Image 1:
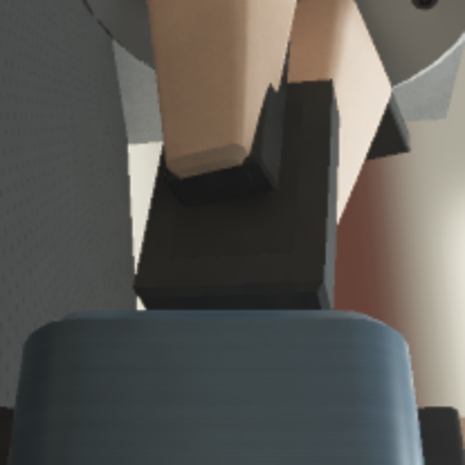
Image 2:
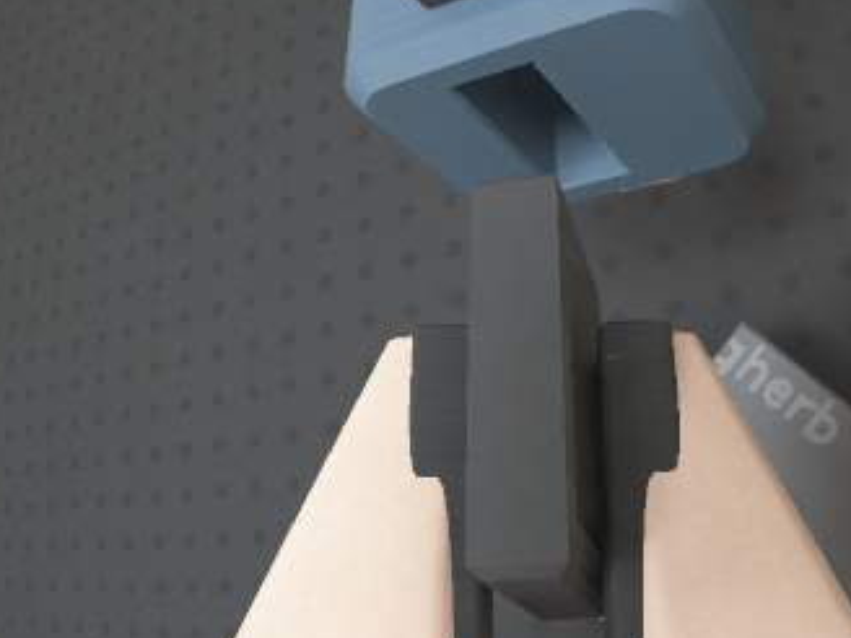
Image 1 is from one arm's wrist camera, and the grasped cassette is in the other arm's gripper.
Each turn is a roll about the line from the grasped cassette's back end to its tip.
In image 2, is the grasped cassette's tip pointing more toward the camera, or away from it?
away
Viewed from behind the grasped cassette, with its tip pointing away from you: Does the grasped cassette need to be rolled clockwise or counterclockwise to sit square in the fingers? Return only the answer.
clockwise
